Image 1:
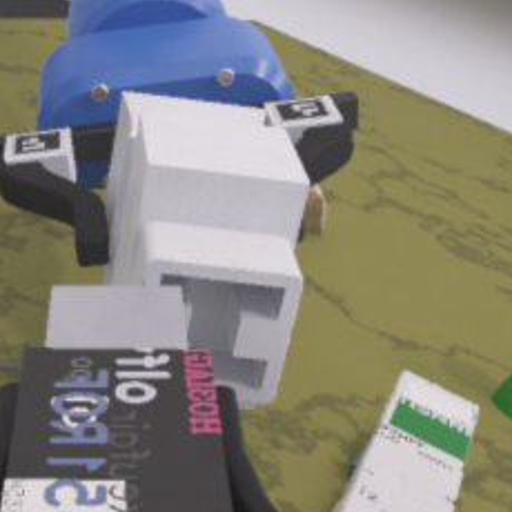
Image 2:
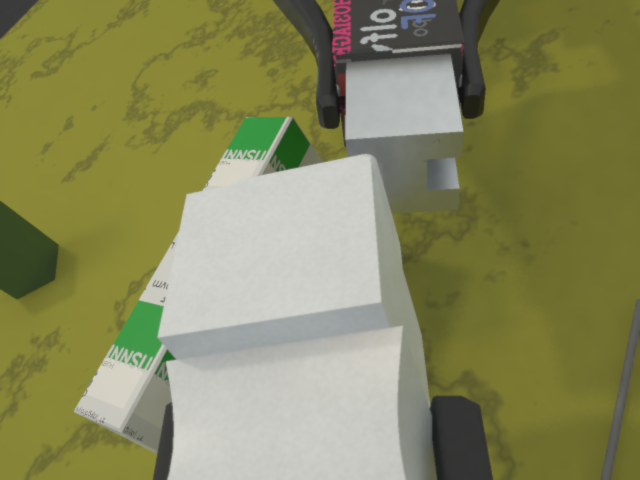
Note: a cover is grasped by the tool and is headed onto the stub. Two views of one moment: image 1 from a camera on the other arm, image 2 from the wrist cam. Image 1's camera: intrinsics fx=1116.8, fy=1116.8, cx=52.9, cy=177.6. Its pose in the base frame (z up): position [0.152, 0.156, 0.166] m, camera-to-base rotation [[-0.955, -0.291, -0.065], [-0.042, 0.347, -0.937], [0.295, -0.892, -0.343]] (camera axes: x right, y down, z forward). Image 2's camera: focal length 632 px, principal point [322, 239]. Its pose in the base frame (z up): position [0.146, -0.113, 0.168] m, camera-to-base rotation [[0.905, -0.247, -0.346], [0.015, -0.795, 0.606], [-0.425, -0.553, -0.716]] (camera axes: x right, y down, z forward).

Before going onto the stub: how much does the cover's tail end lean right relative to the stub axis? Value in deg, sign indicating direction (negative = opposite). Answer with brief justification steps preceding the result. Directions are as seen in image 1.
Leading end at [212, 333]
50 mm back along its center line: [187, 215]
If it were straight, that would be at [195, 222]
The difference has a component of 6.9 px left
At about 4.42 px/mm, that's 6.9 / 4.42 = 1.6 mm
Its tail end leans asin(1.6 / 50) = 2° that way, so its leading end points right
=> -2

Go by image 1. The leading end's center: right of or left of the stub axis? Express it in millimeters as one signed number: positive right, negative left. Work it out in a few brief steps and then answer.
Leading end at [212, 333], stub at [116, 342]
Gap along the axis ≈ 7.6 mm
Pushed straight on, it lands at [215, 355]
Its miss has a component of 98.0 px right
Scale that way ≈ 5.56 px/mm
Offset = 98.0 / 5.56 = 17.6 mm
=> +17.6

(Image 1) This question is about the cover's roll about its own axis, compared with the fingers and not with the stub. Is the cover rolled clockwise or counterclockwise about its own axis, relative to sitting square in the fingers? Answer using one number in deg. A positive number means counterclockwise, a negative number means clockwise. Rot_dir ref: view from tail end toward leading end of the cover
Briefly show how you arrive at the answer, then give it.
Across its leading end, its midline runs from [135, 324] to [288, 342]
Square in the fingers, that would run from [135, 342] to [290, 325]
So it's rolled about 15° counterclockwise
=> +15

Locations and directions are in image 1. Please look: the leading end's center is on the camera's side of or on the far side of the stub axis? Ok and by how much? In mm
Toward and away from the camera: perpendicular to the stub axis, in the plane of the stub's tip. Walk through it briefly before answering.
Image 1: leading end at [212, 333], stub at [116, 342]
Image 2: leading end at [319, 217], stub at [404, 176]
Let g be the gap along the axis, d the offset away from image 1's camera, and s the offset to the right in image 1
s ≈ 17.6 mm
In image 1 it looks 1.7 mm out along the axis: 0.51 g - 0.86 d + 0.07 s = 1.7
In image 2 it looks 6.8 mm out along the axis: 0.71 g + 0.7 d - 0.08 s = 6.8
Solving: g = 7.6 mm, d = 4.0 mm
=> Far side, 4.0 mm

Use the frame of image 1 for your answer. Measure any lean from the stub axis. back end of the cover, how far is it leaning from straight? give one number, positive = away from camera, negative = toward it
-2°

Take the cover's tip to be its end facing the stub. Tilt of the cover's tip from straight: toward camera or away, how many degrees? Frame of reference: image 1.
Away, 2°

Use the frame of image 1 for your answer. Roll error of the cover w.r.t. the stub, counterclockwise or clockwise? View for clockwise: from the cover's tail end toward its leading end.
Counterclockwise

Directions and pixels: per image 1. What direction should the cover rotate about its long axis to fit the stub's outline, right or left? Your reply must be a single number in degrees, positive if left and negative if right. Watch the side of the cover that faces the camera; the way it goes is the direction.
+9

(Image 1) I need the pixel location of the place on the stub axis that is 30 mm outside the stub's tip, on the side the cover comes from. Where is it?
[116, 266]

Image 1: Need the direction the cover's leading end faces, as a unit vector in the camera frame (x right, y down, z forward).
[-0.02, 0.41, -0.91]

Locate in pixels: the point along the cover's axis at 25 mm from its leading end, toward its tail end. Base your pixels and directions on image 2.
[319, 317]

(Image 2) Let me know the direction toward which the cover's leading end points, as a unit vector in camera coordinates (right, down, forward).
[0.00, -0.75, 0.66]

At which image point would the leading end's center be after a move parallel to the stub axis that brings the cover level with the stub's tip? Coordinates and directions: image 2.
[321, 190]

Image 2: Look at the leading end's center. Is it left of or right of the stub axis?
Left

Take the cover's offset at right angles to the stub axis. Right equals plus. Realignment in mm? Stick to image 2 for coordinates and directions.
17.7 mm
